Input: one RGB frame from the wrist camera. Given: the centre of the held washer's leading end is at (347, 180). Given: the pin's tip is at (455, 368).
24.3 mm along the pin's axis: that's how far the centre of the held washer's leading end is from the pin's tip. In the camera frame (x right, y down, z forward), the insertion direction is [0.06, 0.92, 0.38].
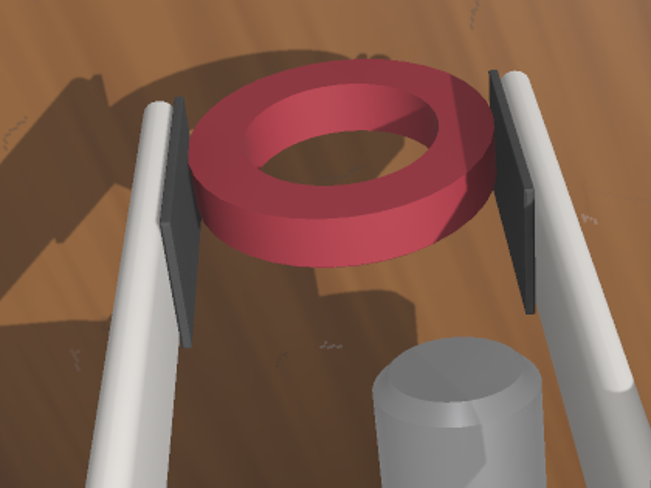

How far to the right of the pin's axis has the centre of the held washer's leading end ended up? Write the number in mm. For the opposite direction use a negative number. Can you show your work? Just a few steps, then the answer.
Leading end at (347, 180), pin at (455, 368)
Gap along the axis ≈ 24.3 mm
Pushed straight on, it lands at (367, 378)
Its miss has a component of 88.8 px to the left
Scale that way ≈ 8.74 px/mm
Offset = 88.8 / 8.74 = 10.2 mm
So: -10.2
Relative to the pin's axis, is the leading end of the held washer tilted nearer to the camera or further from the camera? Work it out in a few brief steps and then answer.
If it were straight, the held washer would be seen about 70° from end-on
It's seen about 58° from end-on
Its rear end leans 70 - 58 = 12° nearer to the camera, so its leading end points further from the camera
So: Further
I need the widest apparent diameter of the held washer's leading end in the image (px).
301
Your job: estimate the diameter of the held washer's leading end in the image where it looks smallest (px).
161
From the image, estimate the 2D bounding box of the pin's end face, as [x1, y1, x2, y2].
[388, 336, 523, 402]
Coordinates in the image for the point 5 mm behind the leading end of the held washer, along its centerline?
(342, 140)
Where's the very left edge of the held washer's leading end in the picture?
(197, 194)
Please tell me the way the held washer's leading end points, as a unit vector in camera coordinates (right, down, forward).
[0.06, 0.82, 0.56]
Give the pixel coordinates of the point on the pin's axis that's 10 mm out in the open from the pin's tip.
(449, 289)
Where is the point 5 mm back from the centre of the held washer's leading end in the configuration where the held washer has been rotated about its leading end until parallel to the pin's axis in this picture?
(342, 136)
